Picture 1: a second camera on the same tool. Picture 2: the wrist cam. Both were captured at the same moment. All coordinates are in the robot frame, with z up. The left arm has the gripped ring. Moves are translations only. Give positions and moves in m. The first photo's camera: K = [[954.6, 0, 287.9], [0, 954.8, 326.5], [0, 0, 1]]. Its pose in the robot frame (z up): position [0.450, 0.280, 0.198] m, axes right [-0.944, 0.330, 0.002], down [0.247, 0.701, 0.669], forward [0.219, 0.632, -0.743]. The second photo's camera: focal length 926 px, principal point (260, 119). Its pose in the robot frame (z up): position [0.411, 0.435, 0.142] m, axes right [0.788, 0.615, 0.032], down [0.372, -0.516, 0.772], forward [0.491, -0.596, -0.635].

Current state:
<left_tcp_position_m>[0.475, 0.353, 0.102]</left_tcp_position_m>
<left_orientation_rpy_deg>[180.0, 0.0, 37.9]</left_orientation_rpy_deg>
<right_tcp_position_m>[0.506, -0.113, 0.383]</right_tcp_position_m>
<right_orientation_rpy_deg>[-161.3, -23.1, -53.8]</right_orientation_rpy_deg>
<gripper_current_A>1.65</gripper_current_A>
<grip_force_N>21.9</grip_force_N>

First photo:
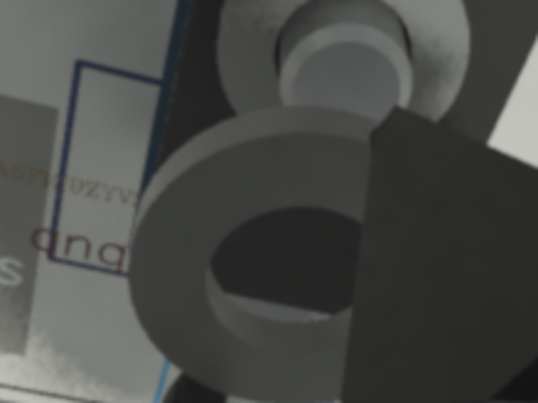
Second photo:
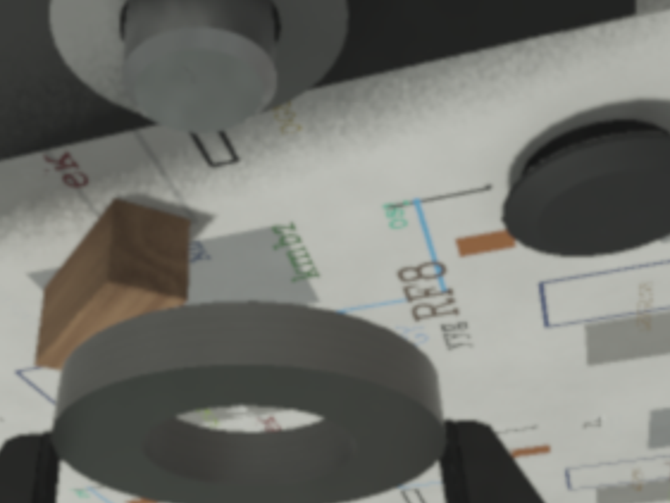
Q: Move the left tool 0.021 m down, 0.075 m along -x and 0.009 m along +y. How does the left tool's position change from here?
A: [-0.075, 0.009, -0.021]

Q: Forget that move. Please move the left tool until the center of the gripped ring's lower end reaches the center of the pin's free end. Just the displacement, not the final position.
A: [-0.008, 0.001, -0.041]
